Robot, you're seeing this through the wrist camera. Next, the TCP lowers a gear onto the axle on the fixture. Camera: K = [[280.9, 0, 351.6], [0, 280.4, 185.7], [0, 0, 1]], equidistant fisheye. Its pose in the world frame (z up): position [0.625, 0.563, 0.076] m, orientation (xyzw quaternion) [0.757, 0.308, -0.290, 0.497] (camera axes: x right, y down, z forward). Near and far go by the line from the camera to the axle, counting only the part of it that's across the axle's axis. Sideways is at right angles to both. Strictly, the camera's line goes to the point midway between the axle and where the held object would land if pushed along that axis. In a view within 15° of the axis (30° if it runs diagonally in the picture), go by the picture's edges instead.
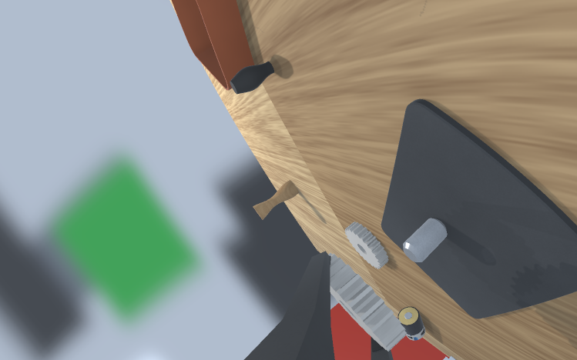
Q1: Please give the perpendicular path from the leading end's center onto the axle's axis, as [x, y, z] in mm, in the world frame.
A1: [0.0, 0.0, 0.0]
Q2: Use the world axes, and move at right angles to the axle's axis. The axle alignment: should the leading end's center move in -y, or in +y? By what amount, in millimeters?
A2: 0 mm
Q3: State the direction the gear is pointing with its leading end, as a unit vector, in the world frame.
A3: [0.00, 0.00, -1.00]
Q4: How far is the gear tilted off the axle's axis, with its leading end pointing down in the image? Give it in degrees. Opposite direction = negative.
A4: 0
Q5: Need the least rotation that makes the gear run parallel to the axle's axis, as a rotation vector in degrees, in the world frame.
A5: [0, 0, 0]
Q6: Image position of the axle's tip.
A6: (410,255)
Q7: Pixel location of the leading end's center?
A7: (366,295)
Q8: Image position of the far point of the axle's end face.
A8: (407,257)
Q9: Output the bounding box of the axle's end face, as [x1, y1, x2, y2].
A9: [403, 247, 417, 262]
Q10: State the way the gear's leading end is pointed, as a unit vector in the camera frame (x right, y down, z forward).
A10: [0.75, -0.57, 0.34]
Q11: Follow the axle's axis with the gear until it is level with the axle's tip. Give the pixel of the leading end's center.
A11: (410,255)
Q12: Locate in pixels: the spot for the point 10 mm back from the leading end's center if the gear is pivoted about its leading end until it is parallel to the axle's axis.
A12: (350,309)
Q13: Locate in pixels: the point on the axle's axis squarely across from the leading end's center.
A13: (366,295)
